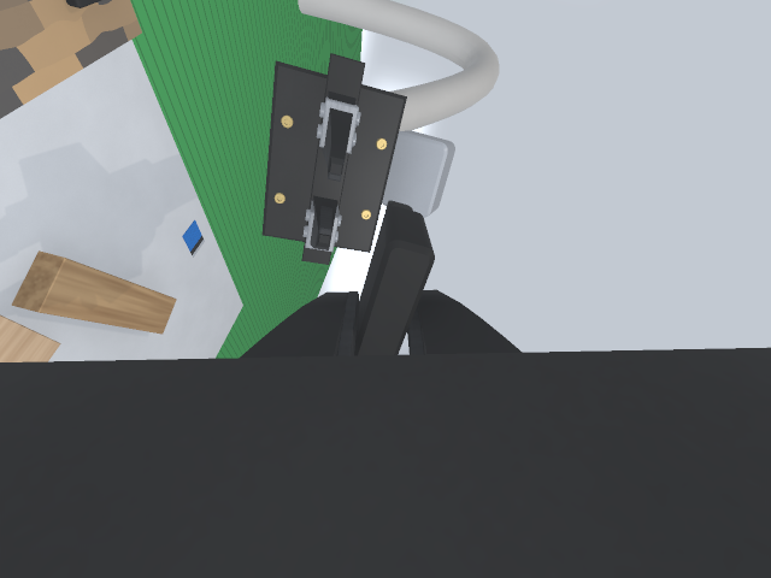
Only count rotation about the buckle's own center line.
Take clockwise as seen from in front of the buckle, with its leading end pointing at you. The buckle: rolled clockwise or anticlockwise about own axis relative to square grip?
Anticlockwise
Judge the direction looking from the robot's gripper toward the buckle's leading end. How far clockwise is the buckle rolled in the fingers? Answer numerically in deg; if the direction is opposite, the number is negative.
17
